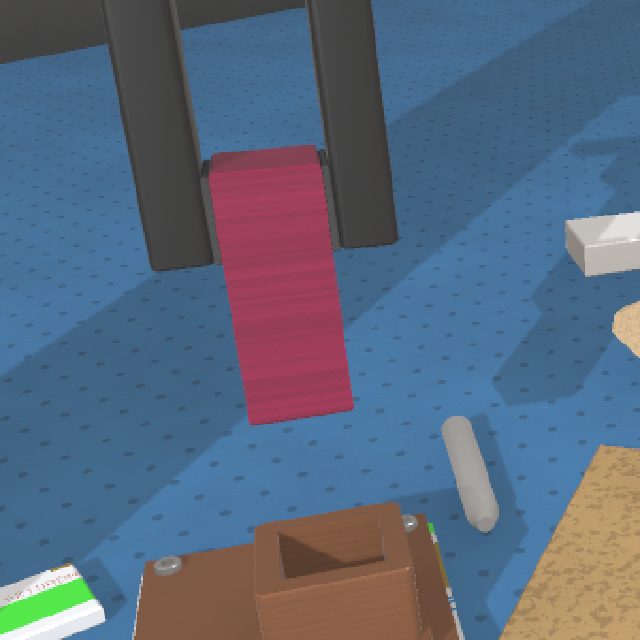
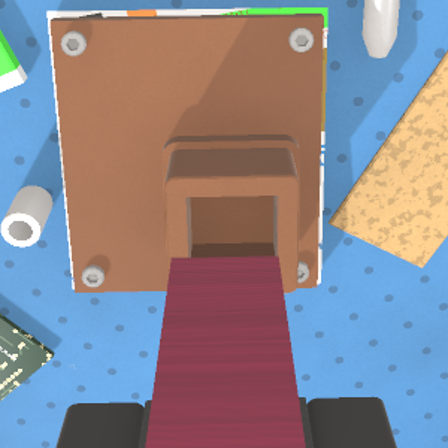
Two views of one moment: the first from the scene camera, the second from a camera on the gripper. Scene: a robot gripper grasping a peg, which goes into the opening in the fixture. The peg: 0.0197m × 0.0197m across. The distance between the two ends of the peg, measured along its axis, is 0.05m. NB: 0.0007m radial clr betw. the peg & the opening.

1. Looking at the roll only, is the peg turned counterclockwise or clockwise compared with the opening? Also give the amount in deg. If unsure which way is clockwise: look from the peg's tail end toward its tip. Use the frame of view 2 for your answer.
0°

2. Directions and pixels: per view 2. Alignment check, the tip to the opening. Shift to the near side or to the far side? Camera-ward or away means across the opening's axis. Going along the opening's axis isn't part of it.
far side

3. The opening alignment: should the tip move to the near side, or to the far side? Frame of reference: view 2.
far side

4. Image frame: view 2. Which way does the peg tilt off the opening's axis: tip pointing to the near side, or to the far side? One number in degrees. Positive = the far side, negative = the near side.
0

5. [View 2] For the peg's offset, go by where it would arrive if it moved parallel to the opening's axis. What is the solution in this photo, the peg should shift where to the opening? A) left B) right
B

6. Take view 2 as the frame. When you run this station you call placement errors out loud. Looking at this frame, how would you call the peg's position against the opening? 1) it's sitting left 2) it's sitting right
1
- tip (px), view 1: [301, 400]
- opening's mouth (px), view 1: [331, 545]
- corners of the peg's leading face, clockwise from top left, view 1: [253, 390], [345, 377], [351, 411], [253, 425]
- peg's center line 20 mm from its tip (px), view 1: [287, 307]
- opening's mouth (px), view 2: [232, 237]
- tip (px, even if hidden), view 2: [225, 301]
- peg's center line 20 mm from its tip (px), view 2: [226, 373]
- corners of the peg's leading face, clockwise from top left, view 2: [174, 259], [275, 257], [274, 342], [178, 344]
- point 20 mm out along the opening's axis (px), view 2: [233, 285]
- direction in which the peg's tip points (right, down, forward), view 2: [-0.02, -0.29, 0.96]
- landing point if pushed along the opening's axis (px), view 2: [225, 222]
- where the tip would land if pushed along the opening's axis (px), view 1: [322, 537]

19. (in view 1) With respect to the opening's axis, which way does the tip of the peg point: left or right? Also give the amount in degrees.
0°

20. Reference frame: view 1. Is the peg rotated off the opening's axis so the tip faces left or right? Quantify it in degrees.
0°
